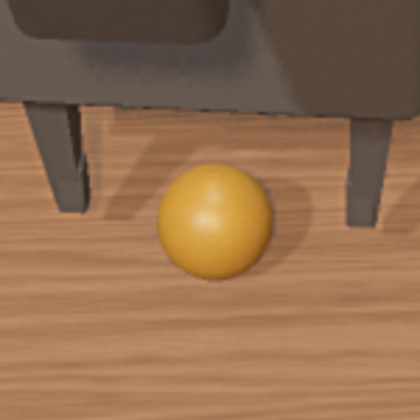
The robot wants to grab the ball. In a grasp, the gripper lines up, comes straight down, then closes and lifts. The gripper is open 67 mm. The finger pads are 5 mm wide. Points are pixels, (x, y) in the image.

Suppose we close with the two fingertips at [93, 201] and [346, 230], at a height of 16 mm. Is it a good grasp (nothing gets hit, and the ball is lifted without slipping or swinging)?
Yes
